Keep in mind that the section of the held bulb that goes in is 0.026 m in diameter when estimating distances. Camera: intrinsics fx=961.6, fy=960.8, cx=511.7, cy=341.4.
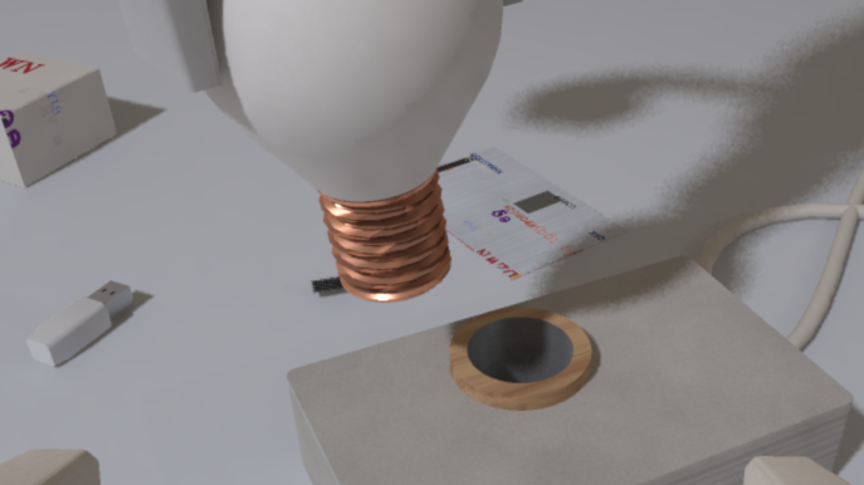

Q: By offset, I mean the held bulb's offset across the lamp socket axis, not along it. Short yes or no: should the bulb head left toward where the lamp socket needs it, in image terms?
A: No
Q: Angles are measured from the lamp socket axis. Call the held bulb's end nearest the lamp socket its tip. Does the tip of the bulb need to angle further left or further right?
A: Further left
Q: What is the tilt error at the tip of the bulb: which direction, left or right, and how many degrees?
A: Right, 5°
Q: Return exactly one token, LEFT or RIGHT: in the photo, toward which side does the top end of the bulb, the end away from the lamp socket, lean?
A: LEFT
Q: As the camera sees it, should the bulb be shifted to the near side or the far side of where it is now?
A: the far side
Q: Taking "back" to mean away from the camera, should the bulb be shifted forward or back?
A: back
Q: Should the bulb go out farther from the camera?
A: Yes
